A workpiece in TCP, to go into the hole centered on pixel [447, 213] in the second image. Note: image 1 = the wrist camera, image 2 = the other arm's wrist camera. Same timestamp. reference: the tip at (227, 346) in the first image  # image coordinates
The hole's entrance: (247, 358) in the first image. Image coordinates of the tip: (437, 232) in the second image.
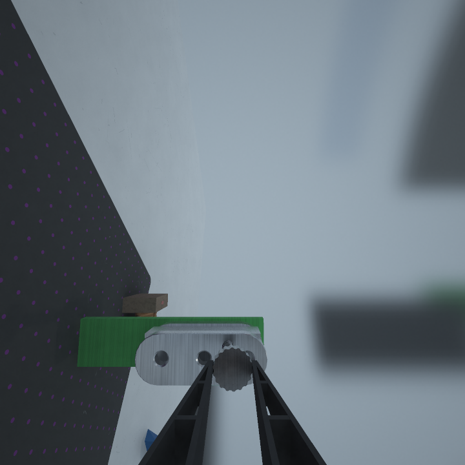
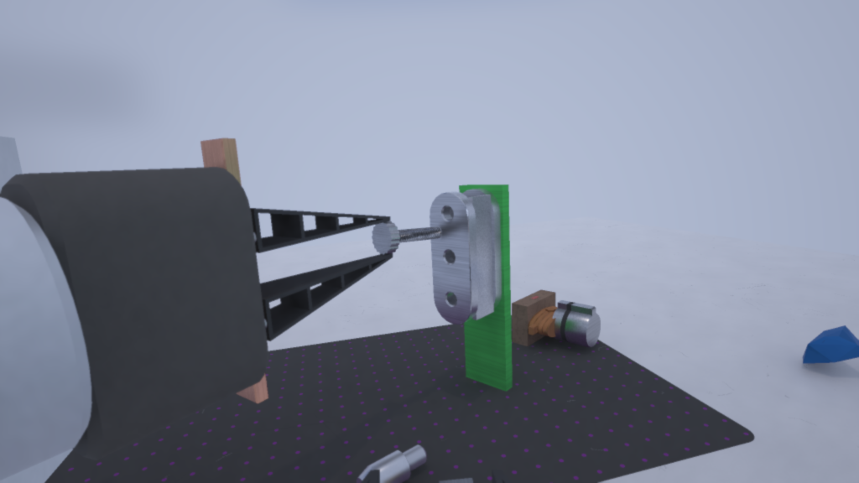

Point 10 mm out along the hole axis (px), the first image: (248, 365)
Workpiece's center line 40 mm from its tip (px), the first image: (232, 366)
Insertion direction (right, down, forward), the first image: [0.00, 0.12, 0.99]
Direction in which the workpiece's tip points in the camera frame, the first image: [-0.07, 0.21, 0.98]
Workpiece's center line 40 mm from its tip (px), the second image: (388, 237)
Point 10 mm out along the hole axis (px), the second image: (436, 215)
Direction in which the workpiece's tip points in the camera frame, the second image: [0.73, -0.09, 0.68]
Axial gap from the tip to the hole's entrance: 1.0 mm
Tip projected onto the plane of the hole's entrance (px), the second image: (438, 232)
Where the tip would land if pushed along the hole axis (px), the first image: (227, 346)
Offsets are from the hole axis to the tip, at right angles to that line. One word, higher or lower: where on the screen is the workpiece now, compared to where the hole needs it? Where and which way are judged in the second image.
lower
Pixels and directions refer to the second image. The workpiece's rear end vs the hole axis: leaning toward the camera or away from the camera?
Away
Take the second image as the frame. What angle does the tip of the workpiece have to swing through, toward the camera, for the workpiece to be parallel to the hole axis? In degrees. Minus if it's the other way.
-4
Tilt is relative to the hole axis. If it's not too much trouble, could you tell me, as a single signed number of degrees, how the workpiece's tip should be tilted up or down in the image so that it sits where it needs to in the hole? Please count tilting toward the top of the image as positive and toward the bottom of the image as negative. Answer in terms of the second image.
+5°
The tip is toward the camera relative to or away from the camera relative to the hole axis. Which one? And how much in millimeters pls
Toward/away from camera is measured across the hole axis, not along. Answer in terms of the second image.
Away, 10.2 mm
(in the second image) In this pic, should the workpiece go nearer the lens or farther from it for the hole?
Nearer
